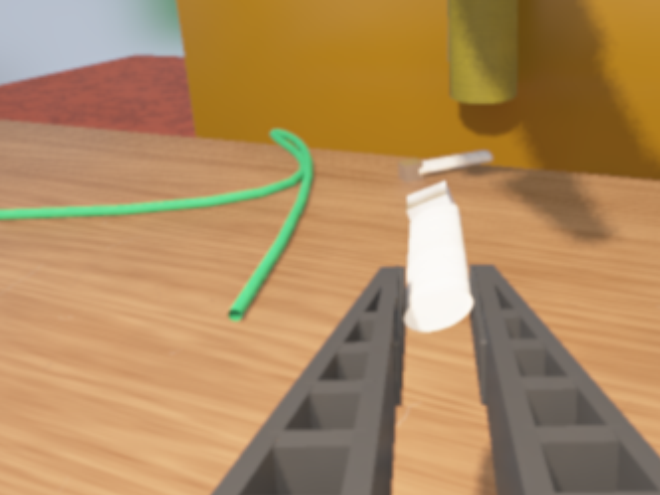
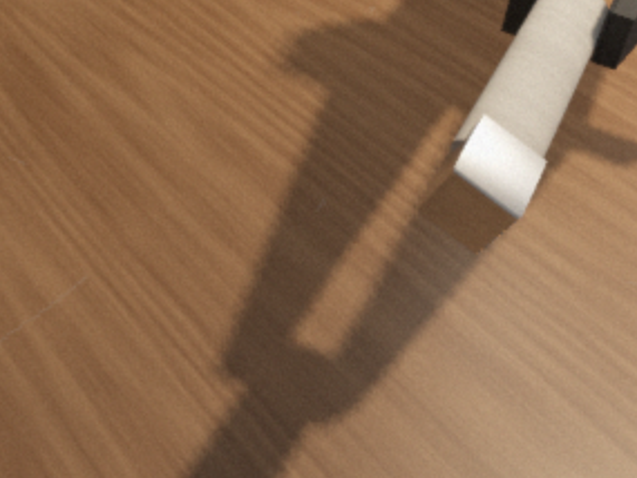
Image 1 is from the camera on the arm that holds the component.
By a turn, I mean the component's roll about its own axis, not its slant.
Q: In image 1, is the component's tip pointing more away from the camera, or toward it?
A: away
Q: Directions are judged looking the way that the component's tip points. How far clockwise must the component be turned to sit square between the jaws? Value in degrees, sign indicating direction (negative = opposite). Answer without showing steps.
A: 21
